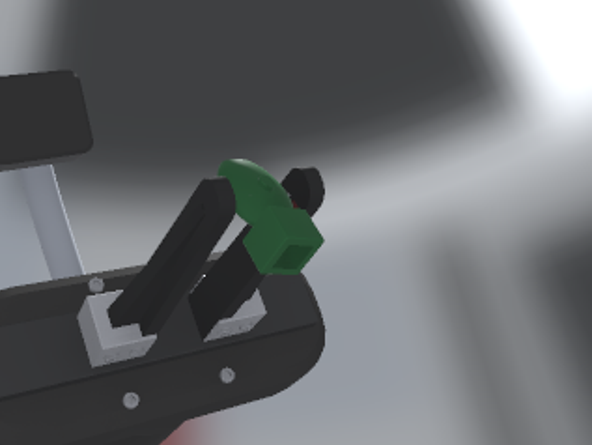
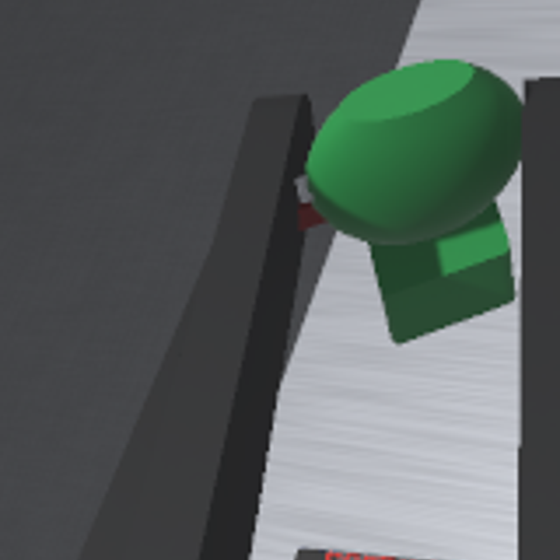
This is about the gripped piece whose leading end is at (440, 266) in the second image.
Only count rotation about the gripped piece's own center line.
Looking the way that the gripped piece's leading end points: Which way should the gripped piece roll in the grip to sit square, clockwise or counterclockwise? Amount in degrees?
clockwise, 17°
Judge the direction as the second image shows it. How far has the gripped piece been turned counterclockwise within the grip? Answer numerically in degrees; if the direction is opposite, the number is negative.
+17
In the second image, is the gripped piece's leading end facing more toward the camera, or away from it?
away
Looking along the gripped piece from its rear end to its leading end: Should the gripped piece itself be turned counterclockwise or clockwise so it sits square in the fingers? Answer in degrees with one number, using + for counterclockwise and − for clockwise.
-17
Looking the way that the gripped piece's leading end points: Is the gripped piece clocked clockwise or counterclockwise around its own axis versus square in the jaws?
counterclockwise
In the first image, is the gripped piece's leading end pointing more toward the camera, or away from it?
toward
